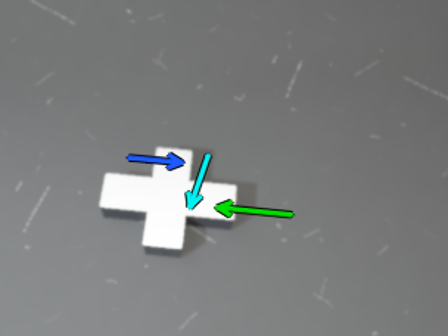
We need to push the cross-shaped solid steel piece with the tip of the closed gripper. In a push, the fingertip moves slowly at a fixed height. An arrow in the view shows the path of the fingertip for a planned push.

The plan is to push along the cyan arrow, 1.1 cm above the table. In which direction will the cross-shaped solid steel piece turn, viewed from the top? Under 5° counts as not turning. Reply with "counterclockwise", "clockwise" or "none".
clockwise
